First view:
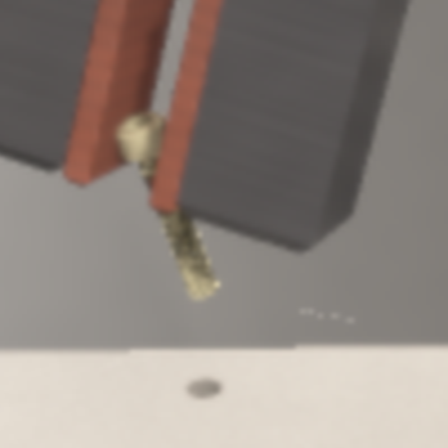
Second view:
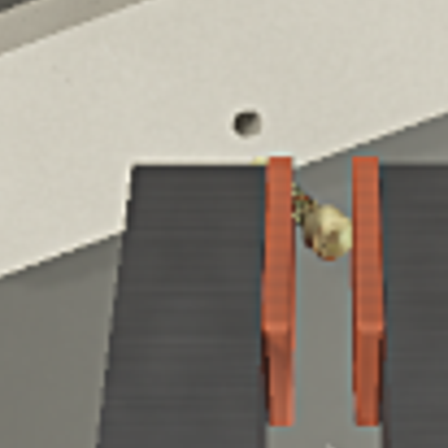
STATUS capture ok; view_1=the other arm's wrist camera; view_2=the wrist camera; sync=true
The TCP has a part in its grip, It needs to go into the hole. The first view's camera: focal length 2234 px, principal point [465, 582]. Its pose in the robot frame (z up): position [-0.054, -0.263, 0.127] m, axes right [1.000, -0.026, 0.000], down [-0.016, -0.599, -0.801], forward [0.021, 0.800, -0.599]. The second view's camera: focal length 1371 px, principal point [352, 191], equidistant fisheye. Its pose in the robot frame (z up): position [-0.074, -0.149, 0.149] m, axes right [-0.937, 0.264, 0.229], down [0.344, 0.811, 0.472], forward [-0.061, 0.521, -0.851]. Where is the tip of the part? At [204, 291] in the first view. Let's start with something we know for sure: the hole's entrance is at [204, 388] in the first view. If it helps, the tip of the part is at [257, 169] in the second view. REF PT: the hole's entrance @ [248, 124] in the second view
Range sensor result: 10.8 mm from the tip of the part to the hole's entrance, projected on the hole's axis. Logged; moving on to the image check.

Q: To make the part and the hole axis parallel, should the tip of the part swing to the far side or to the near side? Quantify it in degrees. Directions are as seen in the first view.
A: 5 degrees to the far side
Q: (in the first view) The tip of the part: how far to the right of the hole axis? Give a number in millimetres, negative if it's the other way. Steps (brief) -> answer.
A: Tip at [204, 291], hole at [204, 388]
Gap along the axis ≈ 10.8 mm
Pushed straight in, it lands at [212, 389]
Its miss has a component of 8.1 px right
Scale that way ≈ 10.44 px/mm
Offset = 8.1 / 10.44 = 0.8 mm
Final answer: 0.8
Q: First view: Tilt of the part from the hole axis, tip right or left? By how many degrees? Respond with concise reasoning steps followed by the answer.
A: Tip at [204, 291]
10 mm back along its center line: [167, 195]
If it were straight, that would be at [196, 194]
The difference has a component of 29.4 px left
At about 11.08 px/mm, that's 29.4 / 11.08 = 2.7 mm
Its tail end leans asin(2.7 / 10) = 16° that way, so its tip points right
Final answer: 16 degrees right
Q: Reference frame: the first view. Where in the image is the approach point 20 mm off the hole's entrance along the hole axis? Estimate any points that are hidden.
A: [188, 201]
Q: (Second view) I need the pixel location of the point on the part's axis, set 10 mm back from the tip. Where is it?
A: [300, 208]
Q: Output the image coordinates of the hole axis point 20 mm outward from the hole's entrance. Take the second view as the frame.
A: [281, 210]
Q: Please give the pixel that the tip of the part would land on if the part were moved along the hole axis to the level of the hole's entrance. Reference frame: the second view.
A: [240, 125]
